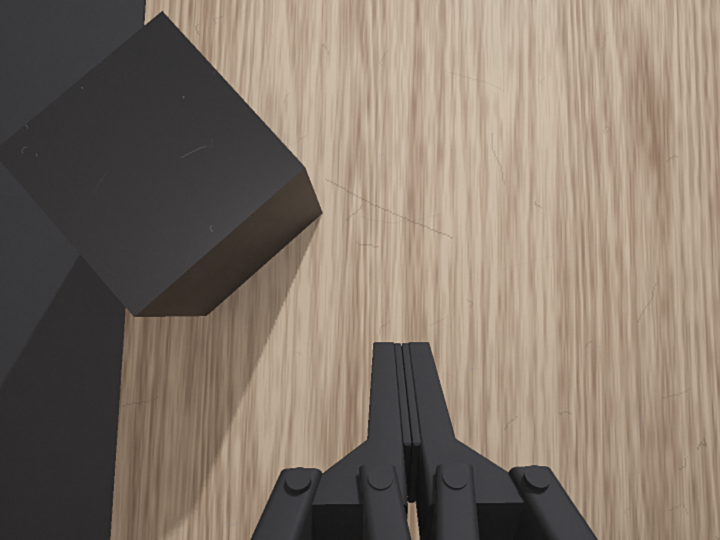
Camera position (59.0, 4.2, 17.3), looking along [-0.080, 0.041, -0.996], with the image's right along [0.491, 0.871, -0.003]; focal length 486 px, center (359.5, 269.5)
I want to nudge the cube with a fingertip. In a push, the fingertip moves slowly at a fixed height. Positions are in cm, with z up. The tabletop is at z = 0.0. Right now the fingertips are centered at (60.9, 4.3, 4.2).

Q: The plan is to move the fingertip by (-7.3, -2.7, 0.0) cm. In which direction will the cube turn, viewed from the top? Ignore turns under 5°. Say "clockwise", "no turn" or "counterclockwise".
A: no turn

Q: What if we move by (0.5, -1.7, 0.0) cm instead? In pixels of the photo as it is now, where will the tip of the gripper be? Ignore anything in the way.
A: (353, 418)

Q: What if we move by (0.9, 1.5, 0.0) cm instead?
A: (464, 374)

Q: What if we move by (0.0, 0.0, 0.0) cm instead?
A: (399, 371)

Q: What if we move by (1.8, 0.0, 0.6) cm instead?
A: (436, 437)

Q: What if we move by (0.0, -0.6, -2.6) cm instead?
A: (376, 372)

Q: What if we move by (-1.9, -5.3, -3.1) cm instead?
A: (224, 391)
